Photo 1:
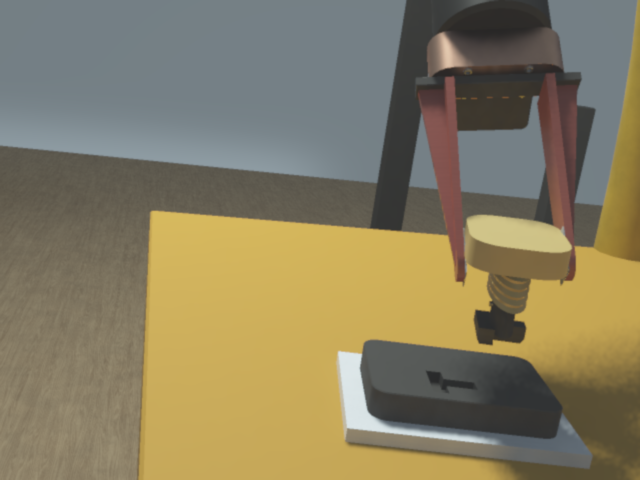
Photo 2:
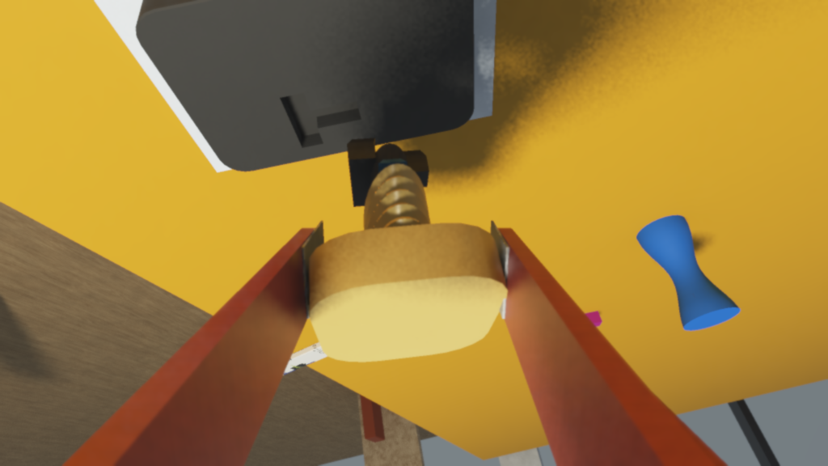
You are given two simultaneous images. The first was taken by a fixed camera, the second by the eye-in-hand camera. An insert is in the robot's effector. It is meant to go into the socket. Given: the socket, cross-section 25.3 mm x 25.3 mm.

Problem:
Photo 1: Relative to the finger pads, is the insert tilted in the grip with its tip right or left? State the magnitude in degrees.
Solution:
Left, 7°

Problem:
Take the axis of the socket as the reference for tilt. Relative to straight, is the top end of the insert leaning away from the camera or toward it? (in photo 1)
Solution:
It leans 3 degrees toward the camera.

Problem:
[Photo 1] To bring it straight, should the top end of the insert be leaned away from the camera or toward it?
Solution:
Lean it 3 degrees away from the camera.

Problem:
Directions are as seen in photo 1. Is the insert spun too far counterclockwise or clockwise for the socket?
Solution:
Clockwise

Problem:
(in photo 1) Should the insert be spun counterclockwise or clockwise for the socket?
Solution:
Counterclockwise

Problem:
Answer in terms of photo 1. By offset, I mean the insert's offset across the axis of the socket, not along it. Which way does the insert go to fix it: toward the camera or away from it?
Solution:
Toward the camera, 7.4 mm.

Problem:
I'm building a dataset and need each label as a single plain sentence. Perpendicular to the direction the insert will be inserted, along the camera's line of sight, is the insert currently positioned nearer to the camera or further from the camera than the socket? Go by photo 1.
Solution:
It is positioned further from the camera.

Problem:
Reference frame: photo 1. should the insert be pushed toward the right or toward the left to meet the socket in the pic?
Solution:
toward the left

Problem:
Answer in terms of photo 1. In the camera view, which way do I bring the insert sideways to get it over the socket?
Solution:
To the left
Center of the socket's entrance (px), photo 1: (452, 383)
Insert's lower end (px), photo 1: (498, 337)
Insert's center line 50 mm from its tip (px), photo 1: (514, 247)
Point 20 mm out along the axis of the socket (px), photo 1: (459, 348)
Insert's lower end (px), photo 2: (387, 159)
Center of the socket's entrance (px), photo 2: (325, 117)
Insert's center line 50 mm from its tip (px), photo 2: (404, 298)
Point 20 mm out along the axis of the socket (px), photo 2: (329, 157)
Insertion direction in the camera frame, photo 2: [-0.17, -0.82, 0.55]
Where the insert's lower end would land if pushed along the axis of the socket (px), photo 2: (376, 103)
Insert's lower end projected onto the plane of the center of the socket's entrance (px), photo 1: (487, 386)
